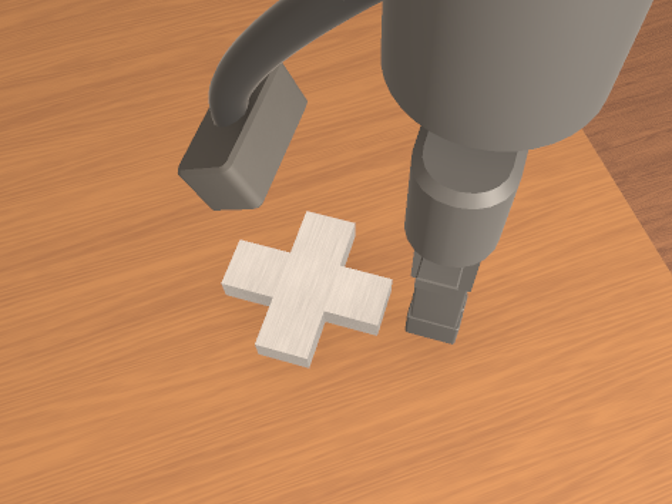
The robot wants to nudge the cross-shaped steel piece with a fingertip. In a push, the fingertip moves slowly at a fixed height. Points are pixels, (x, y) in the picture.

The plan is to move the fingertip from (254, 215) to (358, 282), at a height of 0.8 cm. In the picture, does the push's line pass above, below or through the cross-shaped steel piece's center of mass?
Above it

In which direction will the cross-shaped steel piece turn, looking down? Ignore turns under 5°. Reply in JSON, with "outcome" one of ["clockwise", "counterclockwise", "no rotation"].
{"outcome": "clockwise"}
